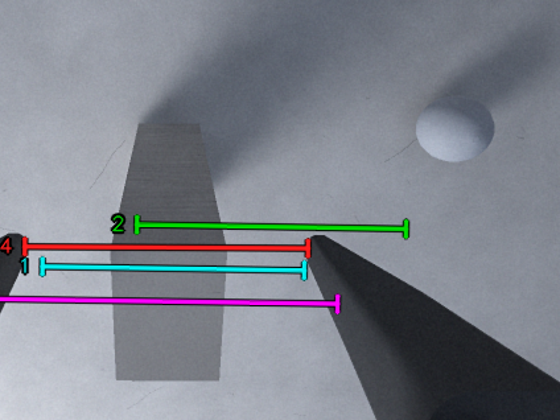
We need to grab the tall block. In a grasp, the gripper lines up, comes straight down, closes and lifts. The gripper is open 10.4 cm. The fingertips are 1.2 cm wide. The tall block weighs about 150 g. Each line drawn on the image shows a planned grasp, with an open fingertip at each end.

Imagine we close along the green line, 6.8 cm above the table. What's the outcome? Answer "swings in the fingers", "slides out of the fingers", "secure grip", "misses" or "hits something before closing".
hits something before closing
